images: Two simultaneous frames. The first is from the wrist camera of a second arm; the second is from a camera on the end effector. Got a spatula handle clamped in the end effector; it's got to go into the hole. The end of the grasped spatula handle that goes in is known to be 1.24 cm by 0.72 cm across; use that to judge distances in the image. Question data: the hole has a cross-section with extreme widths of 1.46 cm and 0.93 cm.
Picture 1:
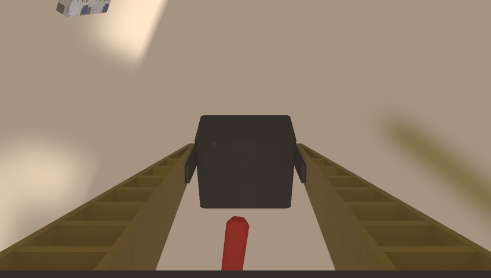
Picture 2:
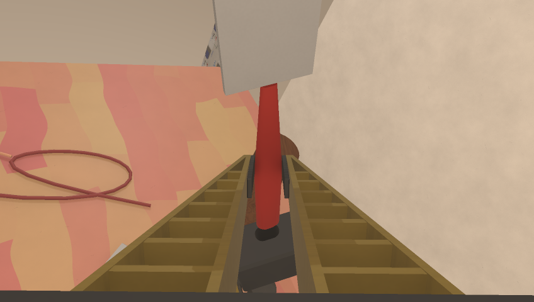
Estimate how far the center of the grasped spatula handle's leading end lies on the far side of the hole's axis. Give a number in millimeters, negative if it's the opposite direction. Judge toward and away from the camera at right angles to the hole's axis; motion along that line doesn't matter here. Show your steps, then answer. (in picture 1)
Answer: Picture 1: leading end at (238, 219), hole at (240, 188)
Picture 2: leading end at (267, 224), hole at (267, 232)
Let g be the gap along the axis, d the offset away from picture 1's camera, and s the offset to the right in picture 1
s ≈ -1.2 mm
In picture 1 it looks 16.1 mm out along the axis: 0.79 g - 0.61 d = 16.1
In picture 2 it looks 3.6 mm out along the axis: 0.42 g + 0.91 d - 0.03 s = 3.6
Solving: g = 17.3 mm, d = -4.0 mm
=> -4.0
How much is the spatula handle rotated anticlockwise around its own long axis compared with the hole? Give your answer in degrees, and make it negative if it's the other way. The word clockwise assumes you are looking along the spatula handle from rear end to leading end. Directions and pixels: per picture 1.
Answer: 5
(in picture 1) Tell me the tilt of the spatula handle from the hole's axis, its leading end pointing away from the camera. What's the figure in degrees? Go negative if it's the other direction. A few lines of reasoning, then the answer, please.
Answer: Leading end at (238, 219)
30 mm back along its center line: (233, 258)
If it were straight, that would be at (238, 258)
The difference has a component of 0.0 px nearer to the camera
At about 1.4 px/mm, that's 0.0 / 1.4 = 0.0 mm
Its rear end leans asin(0.0 / 30) = 0° that way
=> 0
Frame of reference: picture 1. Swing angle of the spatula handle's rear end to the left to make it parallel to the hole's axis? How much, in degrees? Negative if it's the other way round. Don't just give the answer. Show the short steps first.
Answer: Leading end at (238, 219)
30 mm back along its center line: (233, 258)
If it were straight, that would be at (238, 258)
The difference has a component of 5.6 px to the left
At about 1.75 px/mm, that's 5.6 / 1.75 = 3.2 mm
Its rear end leans asin(3.2 / 30) = 6° that way, so its leading end points to the right
=> -6
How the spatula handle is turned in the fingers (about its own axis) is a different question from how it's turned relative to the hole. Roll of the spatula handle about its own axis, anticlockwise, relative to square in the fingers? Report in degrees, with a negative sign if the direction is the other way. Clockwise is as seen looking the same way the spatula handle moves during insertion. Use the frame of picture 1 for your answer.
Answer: 21
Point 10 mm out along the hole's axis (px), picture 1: (240, 203)
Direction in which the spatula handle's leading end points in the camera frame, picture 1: [0.11, -0.87, -0.49]
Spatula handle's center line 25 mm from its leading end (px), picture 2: (267, 201)
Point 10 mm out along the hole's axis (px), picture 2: (265, 224)
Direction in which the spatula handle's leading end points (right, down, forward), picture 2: [0.00, 0.62, 0.79]
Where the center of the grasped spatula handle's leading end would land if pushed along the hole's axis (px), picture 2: (270, 237)
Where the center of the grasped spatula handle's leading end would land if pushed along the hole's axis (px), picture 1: (238, 193)
